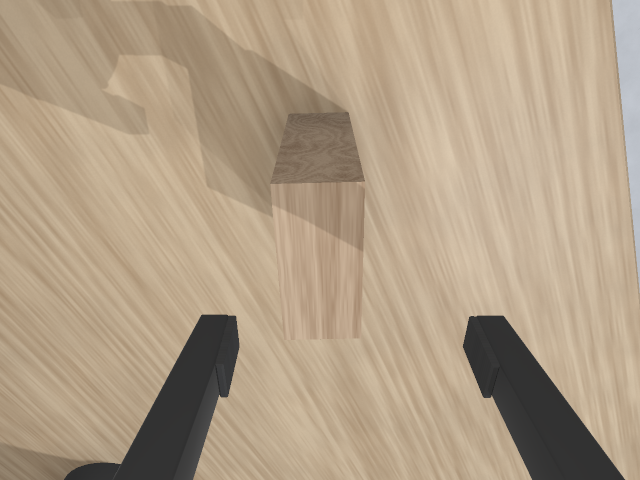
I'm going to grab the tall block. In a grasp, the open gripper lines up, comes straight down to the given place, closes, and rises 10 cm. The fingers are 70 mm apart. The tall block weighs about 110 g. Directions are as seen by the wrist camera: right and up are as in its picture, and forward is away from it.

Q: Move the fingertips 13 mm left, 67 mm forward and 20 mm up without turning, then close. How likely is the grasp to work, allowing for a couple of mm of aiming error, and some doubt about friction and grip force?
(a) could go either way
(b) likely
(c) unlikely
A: b
